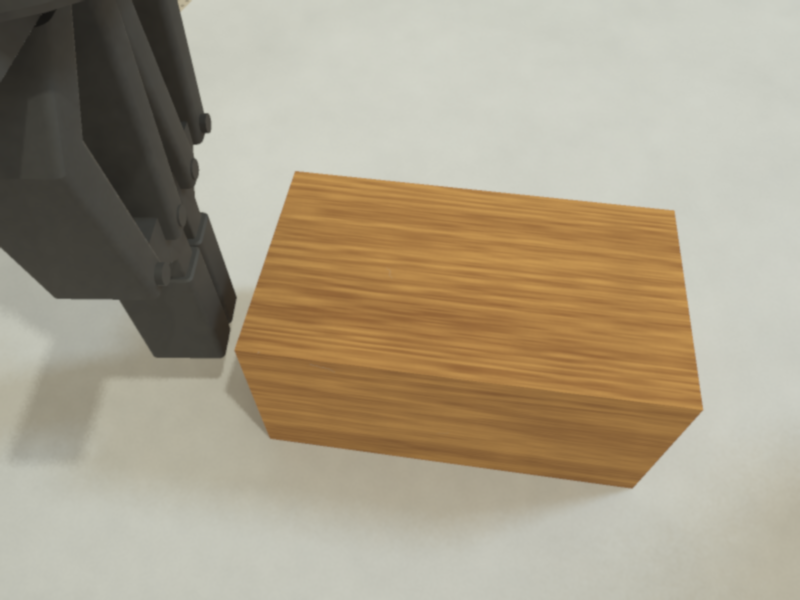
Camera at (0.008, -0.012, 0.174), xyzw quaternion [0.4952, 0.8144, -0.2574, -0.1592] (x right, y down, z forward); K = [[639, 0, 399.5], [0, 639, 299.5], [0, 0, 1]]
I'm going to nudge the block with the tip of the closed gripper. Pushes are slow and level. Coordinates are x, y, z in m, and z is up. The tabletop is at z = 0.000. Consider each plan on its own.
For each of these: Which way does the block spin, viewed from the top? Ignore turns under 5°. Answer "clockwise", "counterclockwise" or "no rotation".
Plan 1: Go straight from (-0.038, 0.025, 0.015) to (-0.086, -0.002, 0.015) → counterclockwise
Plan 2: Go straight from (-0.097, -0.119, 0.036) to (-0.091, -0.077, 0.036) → no rotation
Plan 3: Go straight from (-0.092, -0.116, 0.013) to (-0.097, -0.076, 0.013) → clockwise
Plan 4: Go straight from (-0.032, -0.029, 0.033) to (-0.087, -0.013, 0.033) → counterclockwise
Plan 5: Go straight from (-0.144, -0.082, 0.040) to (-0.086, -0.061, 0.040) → counterclockwise
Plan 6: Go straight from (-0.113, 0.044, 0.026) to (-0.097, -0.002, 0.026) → no rotation
